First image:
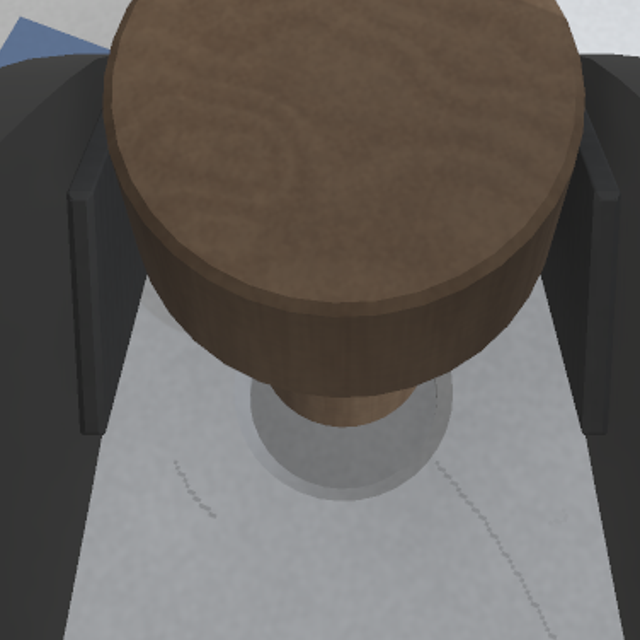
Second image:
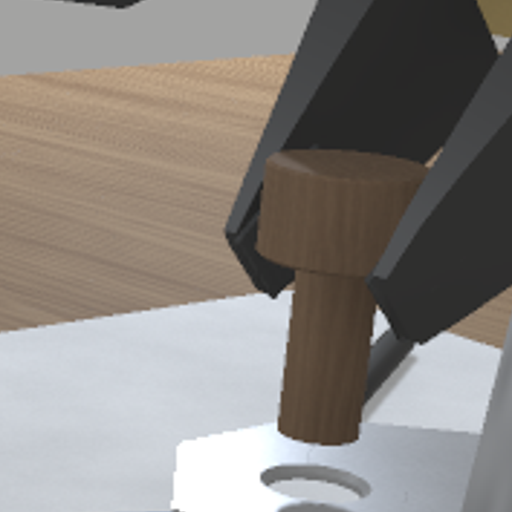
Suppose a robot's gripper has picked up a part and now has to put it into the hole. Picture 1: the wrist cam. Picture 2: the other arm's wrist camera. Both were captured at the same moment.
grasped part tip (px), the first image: x=343, y=343
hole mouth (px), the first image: x=343, y=389
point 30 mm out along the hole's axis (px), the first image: x=343, y=234
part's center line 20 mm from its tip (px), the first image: x=343, y=233
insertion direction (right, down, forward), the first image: [0.00, 0.50, 0.86]
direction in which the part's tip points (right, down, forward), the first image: [0.00, 0.50, 0.86]
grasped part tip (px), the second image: x=317, y=432
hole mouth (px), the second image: x=315, y=482
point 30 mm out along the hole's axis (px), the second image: x=340, y=285
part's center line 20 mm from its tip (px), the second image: x=334, y=299
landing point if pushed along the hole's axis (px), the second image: x=311, y=483
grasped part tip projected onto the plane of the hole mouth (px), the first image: x=343, y=378
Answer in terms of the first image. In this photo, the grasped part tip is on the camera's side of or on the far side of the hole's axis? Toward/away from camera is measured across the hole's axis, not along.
far side
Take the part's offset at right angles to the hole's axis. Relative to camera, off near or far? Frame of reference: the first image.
Far
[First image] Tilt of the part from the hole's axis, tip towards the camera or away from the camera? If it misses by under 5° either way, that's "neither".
neither
